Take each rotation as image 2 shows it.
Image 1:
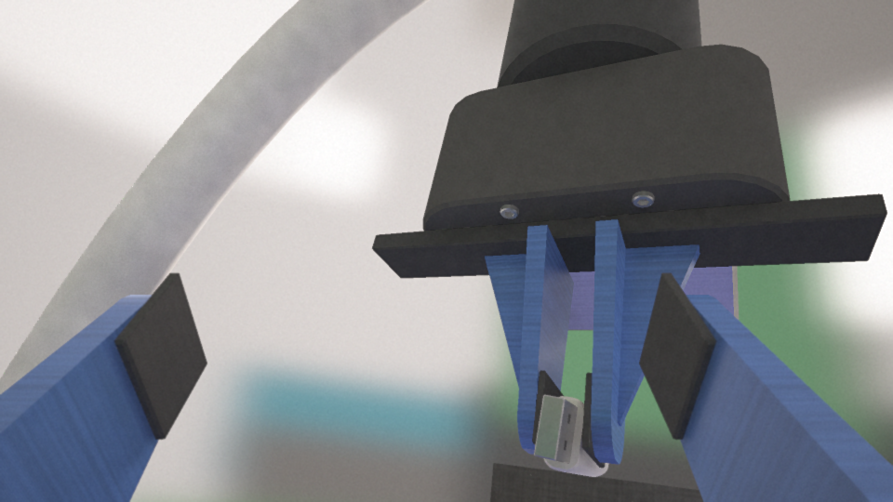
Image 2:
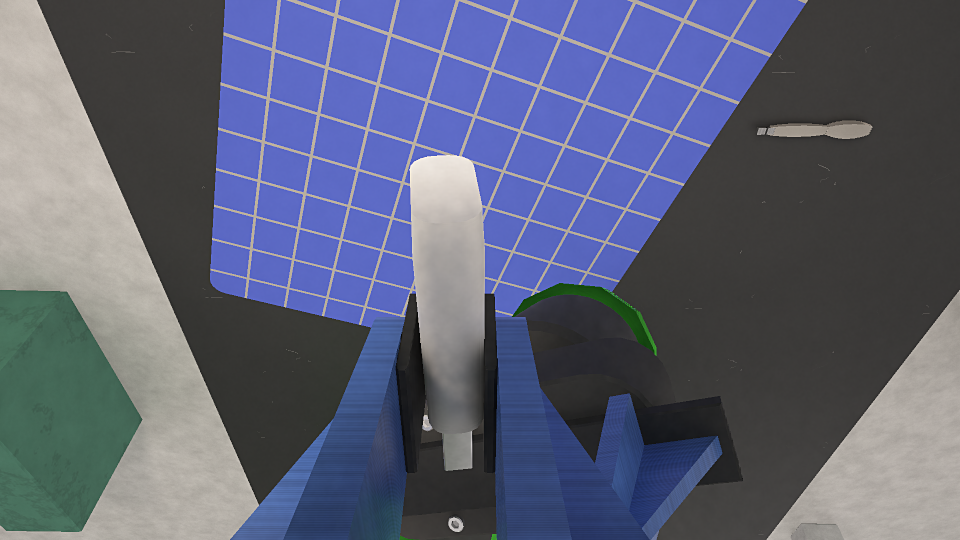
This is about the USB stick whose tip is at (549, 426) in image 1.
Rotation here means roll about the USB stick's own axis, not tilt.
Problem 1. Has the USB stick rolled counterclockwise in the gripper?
yes
